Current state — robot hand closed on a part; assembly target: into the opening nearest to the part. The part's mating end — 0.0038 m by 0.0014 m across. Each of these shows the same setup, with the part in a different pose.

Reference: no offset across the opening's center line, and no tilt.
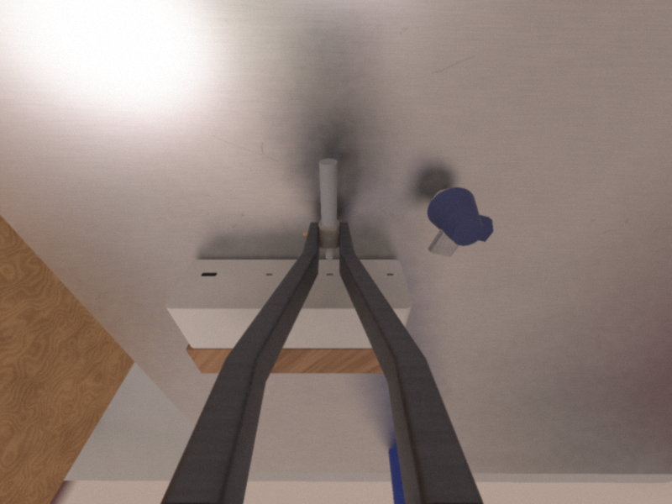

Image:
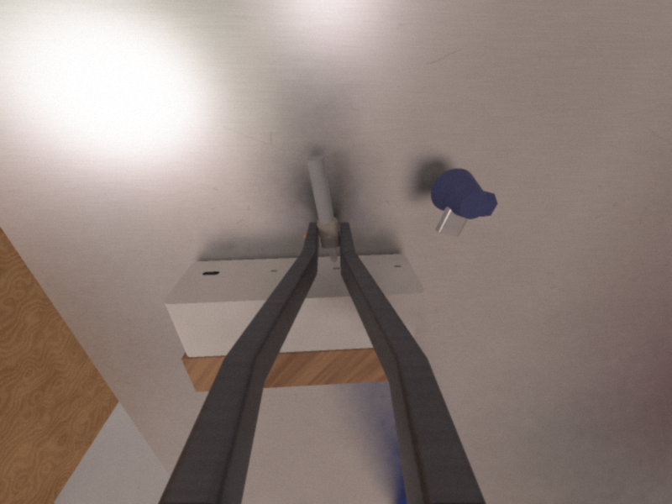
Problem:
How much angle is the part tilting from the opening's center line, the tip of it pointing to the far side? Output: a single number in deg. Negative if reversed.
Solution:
2

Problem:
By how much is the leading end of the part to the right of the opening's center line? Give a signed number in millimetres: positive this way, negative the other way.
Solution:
-1

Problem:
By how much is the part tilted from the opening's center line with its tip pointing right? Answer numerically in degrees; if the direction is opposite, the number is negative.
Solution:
8

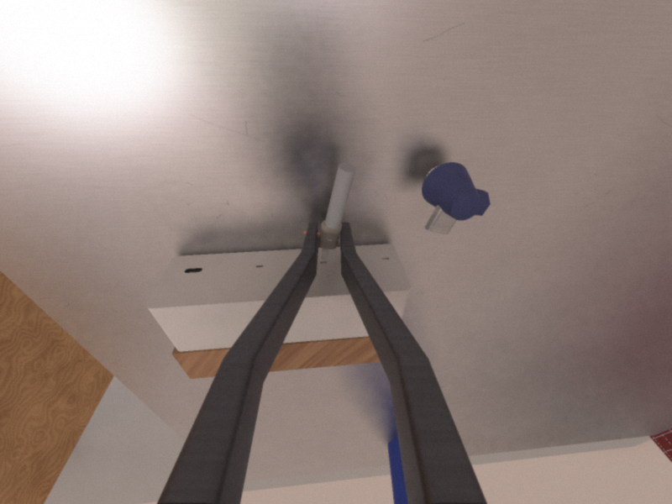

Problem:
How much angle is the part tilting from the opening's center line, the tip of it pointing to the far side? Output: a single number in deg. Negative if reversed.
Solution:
5

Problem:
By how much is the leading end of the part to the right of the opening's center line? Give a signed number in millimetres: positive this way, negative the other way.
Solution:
0

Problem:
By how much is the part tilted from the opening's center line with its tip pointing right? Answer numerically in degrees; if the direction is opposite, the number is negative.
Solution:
-11

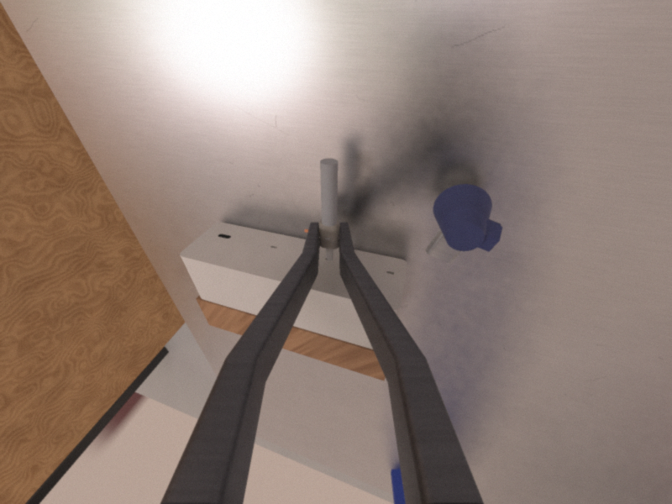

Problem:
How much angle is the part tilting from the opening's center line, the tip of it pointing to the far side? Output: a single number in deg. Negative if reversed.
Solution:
0

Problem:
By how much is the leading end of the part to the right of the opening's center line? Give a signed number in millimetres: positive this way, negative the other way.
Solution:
0

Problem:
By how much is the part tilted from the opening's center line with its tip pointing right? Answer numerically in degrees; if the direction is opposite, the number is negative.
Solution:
0
